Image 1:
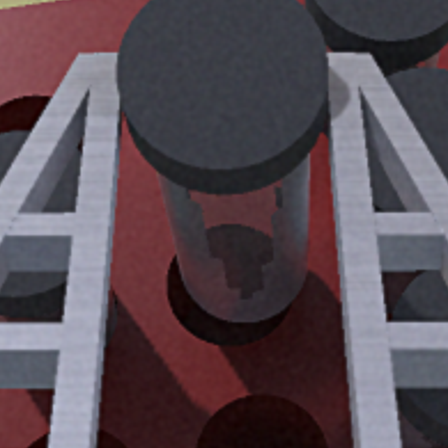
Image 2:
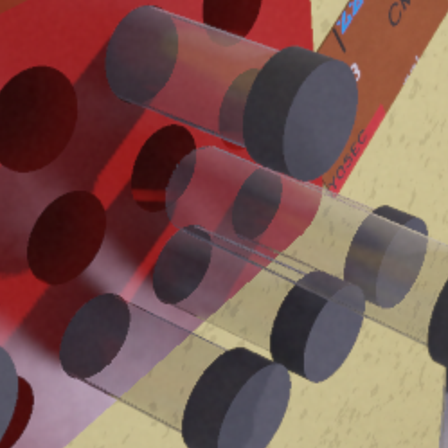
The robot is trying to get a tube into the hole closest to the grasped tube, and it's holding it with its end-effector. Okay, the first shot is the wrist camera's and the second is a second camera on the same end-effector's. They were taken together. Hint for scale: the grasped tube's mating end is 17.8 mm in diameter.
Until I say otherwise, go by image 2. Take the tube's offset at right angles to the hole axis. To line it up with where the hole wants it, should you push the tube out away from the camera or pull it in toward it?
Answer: Pull in
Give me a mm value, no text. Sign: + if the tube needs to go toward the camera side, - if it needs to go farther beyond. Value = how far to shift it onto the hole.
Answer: 2
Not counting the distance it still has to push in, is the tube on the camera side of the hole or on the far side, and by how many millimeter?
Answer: On the far side, 2 mm.
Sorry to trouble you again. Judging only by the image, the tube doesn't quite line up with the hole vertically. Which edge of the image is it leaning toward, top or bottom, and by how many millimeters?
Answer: Bottom, 1 mm
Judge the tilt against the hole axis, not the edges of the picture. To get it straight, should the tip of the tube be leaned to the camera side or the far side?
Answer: Lean it 4° to the camera side.
